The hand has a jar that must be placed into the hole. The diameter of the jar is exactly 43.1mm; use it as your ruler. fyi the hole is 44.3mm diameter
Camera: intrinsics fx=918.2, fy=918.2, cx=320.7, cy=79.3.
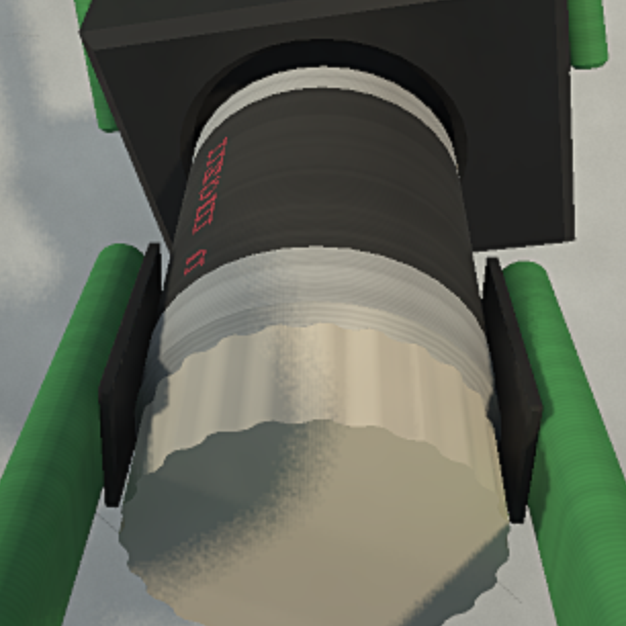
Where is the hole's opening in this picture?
(323, 157)
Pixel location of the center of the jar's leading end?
(324, 173)
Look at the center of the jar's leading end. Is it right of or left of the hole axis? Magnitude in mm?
Right, 0.2 mm
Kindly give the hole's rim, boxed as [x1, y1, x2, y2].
[192, 49, 455, 248]
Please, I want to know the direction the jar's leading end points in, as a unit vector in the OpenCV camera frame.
[0.02, -0.52, 0.85]
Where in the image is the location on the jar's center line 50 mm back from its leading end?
(317, 430)
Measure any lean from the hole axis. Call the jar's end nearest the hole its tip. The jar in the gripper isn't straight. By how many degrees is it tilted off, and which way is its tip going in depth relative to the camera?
5°, tip away from the camera
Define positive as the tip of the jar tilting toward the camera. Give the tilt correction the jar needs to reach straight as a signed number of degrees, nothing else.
5
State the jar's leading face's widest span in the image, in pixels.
236 px
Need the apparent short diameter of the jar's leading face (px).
189 px
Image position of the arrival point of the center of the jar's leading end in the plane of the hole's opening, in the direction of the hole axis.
(325, 157)
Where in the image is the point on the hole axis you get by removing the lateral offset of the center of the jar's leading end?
(323, 173)
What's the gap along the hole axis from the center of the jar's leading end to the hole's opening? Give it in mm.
3.8 mm
